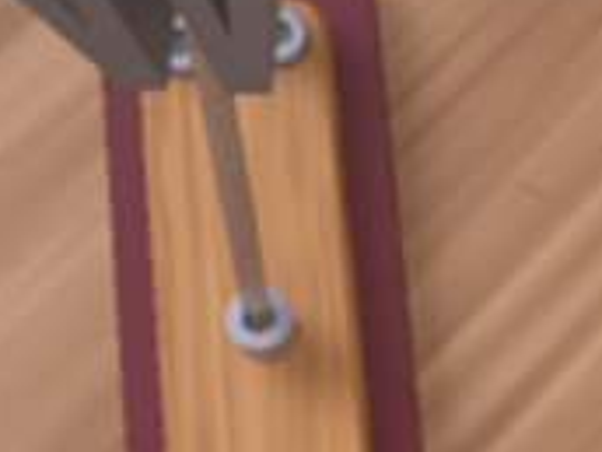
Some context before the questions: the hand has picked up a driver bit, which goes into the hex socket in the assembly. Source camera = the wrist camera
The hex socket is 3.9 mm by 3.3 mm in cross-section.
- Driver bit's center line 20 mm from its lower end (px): (231, 176)
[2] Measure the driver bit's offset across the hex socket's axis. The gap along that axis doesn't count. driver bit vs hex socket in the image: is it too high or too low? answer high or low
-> high
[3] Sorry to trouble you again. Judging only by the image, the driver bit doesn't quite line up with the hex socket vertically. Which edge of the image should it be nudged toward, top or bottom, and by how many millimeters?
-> Bottom, 1.3 mm
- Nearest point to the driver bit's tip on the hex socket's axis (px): (257, 315)
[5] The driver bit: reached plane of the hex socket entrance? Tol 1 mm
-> Yes
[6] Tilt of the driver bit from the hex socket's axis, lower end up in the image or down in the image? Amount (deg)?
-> 15° down
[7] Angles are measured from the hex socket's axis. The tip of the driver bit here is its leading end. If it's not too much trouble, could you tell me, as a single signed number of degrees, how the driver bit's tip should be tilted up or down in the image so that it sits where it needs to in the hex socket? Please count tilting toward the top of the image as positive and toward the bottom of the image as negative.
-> +15°
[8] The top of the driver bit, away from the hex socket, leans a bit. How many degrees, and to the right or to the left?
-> 5° to the right
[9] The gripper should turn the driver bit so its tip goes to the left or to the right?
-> So the tip goes to the right.
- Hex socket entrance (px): (258, 317)
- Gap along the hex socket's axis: 0.5 mm
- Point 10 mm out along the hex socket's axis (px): (234, 280)
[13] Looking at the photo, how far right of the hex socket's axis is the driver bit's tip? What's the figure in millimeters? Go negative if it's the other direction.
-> -0.2
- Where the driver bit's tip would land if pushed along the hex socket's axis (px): (257, 305)
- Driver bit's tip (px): (256, 303)
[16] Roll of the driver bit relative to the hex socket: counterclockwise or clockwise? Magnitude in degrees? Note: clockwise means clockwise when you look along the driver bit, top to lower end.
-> Unclear from this view: probably between 33° clockwise and 4° clockwise. I'd look again from closer, or from another side.
